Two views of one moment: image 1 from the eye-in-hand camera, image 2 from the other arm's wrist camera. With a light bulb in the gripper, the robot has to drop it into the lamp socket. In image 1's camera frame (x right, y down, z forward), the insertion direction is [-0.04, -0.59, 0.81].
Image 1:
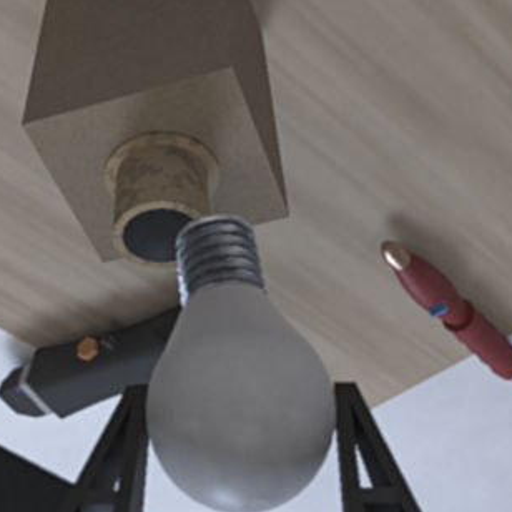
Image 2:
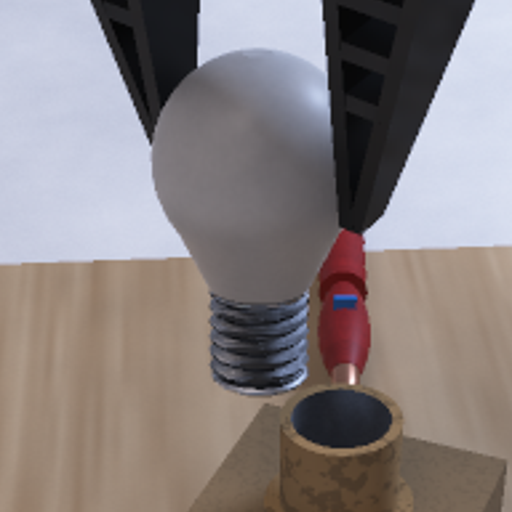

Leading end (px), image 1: (214, 236)
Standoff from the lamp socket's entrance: 6.0 mm
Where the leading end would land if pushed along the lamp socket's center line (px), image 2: (259, 416)
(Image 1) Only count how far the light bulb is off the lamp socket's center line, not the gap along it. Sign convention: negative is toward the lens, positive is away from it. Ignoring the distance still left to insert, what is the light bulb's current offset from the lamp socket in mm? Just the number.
-6.2
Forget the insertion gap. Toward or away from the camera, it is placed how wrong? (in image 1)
Too much toward the camera
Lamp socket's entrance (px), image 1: (161, 236)
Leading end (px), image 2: (259, 376)
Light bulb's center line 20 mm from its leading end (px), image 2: (258, 217)
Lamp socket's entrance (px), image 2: (341, 418)
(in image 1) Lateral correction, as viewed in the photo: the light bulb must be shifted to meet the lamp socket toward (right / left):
Left
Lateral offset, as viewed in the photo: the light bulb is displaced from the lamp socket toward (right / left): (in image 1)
Right
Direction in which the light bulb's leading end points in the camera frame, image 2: [-0.01, 0.82, 0.58]
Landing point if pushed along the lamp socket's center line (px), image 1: (213, 206)
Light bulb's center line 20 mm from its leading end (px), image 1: (233, 361)
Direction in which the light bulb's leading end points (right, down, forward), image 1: [-0.13, -0.67, 0.73]
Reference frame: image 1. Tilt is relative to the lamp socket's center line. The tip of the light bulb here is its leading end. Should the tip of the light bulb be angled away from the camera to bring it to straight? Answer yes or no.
yes
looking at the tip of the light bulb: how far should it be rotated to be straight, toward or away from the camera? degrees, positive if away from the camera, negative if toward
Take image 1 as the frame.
+6°
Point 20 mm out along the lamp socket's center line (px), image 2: (346, 276)
